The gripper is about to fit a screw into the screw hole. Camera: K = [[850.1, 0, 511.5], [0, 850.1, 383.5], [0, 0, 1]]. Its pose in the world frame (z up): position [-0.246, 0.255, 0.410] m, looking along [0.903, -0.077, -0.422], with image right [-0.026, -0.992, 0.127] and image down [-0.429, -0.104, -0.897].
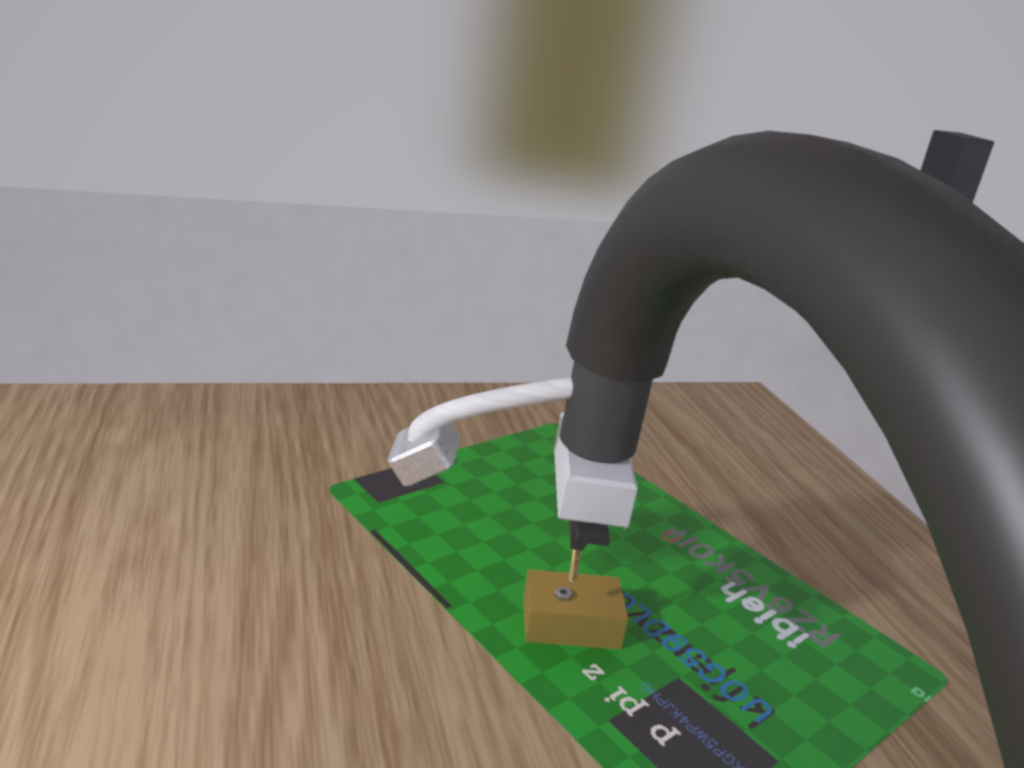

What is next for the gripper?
Swing the screw's back end 2.5° right, pivoting on its tip. Shift the screw 5 mm left and 12 mm to the far side. Then push it straight in.

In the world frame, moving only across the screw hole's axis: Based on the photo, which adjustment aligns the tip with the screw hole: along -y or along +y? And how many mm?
+y, 2 mm

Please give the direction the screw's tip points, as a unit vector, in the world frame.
[0.01, -0.05, -1.00]

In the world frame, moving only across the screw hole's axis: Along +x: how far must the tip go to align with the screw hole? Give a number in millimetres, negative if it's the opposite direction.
13

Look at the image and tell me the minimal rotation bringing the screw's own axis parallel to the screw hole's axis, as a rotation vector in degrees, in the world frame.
[3, 1, 0]

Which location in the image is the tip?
(572,579)

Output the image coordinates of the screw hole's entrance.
(563,591)

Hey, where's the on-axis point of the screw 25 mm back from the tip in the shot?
(576,552)

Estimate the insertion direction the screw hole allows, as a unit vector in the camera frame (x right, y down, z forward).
[-0.13, 0.90, 0.42]

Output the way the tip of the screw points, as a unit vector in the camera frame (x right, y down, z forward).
[-0.08, 0.90, 0.44]

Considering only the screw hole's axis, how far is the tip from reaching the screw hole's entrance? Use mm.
22 mm

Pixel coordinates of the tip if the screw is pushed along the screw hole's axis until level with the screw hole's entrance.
(568,603)
